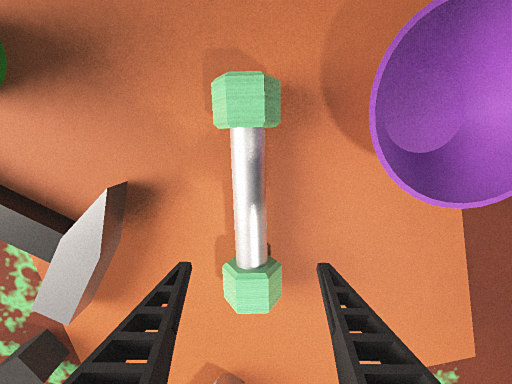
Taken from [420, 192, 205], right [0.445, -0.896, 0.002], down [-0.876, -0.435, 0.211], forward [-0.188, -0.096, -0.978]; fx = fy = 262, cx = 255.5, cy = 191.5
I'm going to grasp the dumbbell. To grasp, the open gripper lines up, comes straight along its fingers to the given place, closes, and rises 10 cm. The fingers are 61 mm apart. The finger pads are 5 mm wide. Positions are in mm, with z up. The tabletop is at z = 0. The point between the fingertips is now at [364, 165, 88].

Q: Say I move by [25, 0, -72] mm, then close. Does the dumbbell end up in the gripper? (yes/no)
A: yes

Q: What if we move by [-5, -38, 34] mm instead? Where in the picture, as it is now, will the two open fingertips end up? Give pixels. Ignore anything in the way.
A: [257, 359] and [417, 360]

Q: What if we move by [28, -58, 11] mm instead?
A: [330, 278] and [466, 279]

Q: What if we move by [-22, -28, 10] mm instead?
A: [223, 337] and [351, 338]

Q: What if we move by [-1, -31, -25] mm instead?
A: [249, 266] and [351, 267]
